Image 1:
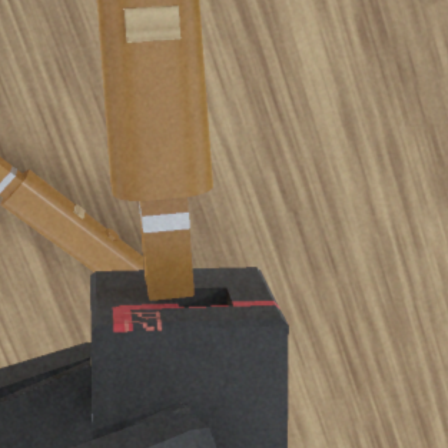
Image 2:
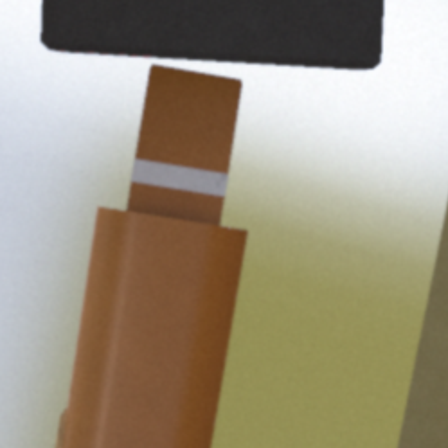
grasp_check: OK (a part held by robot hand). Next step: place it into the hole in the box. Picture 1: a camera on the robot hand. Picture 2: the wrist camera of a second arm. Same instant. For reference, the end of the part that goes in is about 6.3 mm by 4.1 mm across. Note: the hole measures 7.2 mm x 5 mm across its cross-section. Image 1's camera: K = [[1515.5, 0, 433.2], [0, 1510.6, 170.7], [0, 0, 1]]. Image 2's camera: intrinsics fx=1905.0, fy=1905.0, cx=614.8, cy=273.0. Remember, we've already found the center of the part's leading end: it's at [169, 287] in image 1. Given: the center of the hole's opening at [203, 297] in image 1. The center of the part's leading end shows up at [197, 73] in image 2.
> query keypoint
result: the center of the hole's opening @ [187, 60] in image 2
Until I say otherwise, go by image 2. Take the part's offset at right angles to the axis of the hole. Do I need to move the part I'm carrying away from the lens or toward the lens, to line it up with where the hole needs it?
I need to move it away from the lens.
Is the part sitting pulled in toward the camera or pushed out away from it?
Pulled in toward the camera, 3.1 mm.
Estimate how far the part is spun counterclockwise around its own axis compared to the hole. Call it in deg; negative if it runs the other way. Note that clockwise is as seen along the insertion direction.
1.1
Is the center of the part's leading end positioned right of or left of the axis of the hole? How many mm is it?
0.7 mm right
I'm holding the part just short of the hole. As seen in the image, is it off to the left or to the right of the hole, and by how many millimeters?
To the right, 0.7 mm
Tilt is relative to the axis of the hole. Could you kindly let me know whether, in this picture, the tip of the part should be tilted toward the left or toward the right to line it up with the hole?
The tip should be tilted toward the left.
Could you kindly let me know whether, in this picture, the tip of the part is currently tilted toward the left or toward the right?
The tip is tilted toward the right.
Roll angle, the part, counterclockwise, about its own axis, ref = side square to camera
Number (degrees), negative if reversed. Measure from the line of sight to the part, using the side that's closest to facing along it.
0.8
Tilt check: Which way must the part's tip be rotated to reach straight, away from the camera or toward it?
The tip must be rotated 4.1° toward the camera.
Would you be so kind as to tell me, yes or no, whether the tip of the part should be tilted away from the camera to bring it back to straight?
No
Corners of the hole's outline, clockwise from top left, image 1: [174, 288], [226, 287], [233, 305], [178, 307]
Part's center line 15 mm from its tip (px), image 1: [157, 131]
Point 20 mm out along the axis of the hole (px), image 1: [203, 83]
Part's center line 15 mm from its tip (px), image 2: [162, 288]
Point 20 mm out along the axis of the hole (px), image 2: [176, 341]
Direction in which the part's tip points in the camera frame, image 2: [0.16, -0.99, 0.01]
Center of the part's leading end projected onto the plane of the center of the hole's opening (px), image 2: [197, 60]
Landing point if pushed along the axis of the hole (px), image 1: [169, 296]
